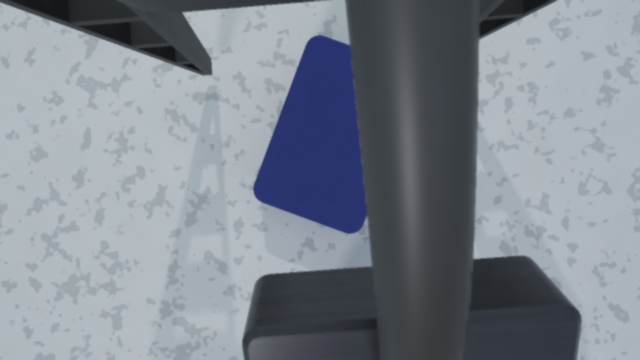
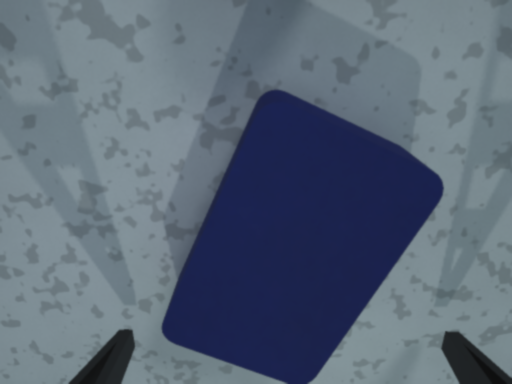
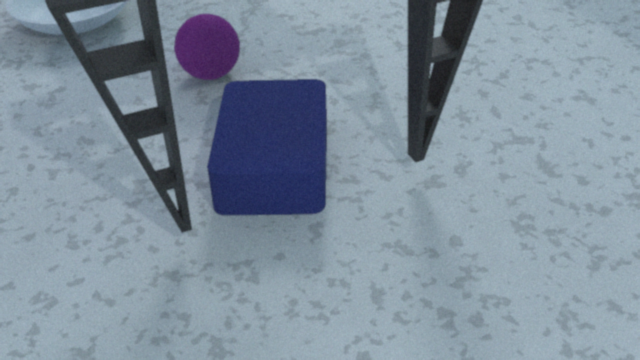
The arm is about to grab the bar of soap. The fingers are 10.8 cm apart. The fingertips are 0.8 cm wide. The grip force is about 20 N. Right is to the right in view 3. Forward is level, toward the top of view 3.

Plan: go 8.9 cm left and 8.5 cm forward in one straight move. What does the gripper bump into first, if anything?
The bar of soap
